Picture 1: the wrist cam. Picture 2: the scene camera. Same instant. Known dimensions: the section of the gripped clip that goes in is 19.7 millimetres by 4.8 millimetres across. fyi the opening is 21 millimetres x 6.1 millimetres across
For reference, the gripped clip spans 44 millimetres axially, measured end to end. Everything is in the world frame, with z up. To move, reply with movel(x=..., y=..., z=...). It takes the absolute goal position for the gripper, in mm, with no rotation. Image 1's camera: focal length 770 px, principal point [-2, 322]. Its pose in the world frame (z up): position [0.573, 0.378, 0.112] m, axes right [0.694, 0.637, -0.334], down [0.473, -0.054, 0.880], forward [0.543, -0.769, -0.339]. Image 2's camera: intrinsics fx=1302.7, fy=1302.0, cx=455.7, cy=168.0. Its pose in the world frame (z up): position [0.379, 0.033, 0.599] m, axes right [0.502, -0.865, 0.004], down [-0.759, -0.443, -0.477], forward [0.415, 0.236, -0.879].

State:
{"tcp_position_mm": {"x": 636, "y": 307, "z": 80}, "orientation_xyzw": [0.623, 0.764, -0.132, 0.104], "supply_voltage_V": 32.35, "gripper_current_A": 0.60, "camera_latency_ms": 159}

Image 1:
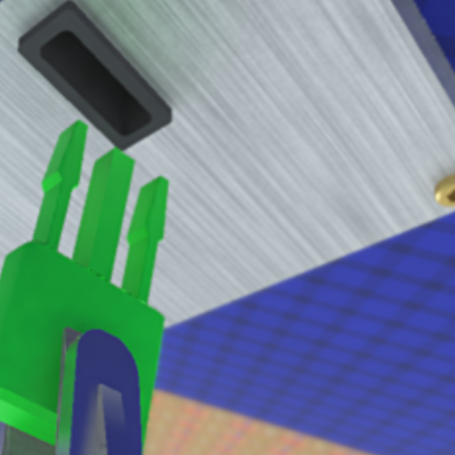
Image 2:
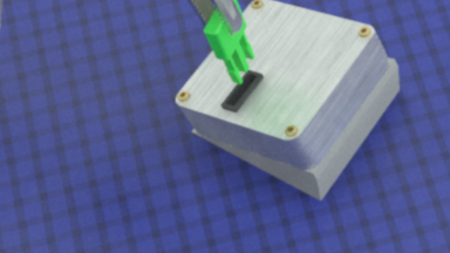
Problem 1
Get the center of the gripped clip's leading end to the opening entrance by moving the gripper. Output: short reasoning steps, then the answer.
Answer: Now at {"x": 636, "y": 307, "z": 80}
Move by {"x": -7, "y": -2, "z": -9}
x: 636 - 7 = 629
y: 307 - 2 = 305
z: 80 - 9 = 71
Answer: movel(x=629, y=305, z=71)

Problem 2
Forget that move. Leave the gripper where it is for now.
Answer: movel(x=636, y=307, z=80)

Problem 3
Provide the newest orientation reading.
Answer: [0.623, 0.764, -0.132, 0.104]
